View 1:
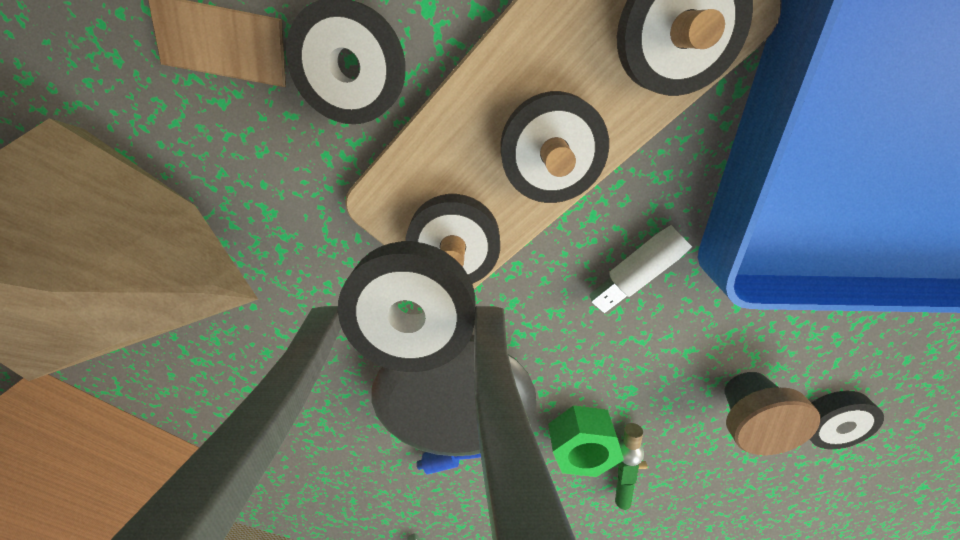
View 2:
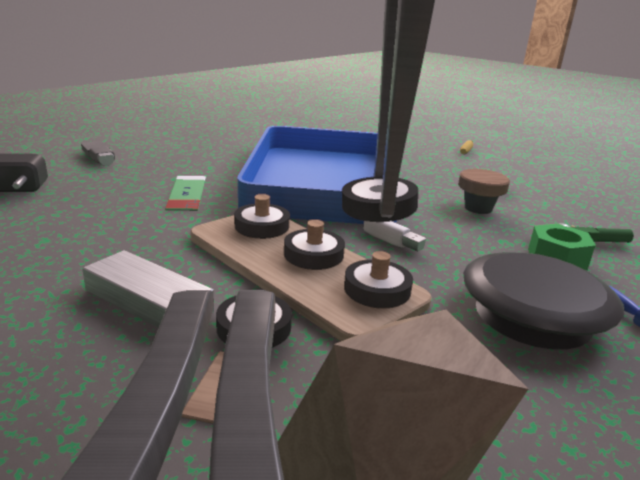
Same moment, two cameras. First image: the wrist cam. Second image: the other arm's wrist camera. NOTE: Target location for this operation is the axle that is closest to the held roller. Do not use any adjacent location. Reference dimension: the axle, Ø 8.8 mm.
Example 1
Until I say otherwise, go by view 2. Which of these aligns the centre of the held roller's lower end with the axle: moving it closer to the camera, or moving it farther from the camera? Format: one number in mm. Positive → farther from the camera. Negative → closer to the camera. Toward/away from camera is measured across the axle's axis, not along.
8.8

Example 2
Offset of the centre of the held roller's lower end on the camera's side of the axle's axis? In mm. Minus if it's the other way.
8.8

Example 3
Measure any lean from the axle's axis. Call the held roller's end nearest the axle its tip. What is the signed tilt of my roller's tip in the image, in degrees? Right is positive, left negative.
6°

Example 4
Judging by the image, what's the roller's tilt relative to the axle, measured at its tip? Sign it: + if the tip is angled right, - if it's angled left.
6°
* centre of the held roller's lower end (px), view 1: (412, 299)
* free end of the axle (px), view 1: (450, 262)
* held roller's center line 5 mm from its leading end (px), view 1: (409, 308)
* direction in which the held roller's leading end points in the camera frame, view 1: [0.00, -0.41, 0.91]
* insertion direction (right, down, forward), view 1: [0.00, -0.50, 0.86]
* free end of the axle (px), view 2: (381, 255)
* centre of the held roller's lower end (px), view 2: (379, 207)
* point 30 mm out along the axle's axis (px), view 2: (388, 198)
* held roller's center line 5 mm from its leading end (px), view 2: (379, 197)
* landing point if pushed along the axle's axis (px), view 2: (373, 262)
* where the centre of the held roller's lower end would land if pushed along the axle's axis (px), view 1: (425, 250)
